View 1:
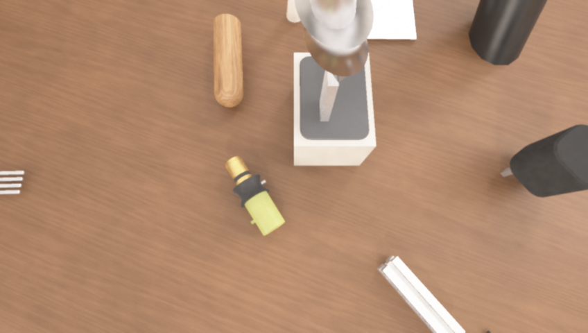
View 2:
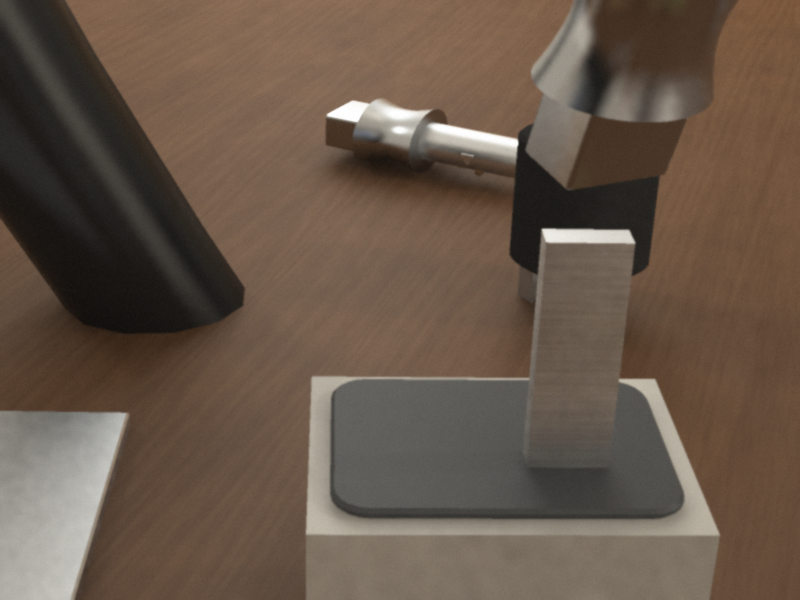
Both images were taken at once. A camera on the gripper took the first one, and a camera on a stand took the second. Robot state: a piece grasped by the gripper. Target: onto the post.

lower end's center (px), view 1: (336, 57)
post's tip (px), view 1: (332, 72)
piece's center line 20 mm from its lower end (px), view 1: (335, 35)
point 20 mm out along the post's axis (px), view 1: (338, 48)
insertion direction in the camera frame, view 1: [0.00, 0.25, 0.97]
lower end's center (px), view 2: (595, 162)
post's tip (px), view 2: (588, 236)
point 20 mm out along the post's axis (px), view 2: (599, 126)
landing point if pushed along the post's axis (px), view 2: (588, 236)
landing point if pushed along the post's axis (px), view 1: (332, 72)
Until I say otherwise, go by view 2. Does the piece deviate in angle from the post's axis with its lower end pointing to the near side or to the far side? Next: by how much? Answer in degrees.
8.2° to the far side
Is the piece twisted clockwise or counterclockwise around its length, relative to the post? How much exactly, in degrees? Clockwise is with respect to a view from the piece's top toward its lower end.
31.1° counterclockwise
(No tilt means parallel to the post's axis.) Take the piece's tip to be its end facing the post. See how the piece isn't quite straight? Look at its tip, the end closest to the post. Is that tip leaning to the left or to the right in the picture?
Left
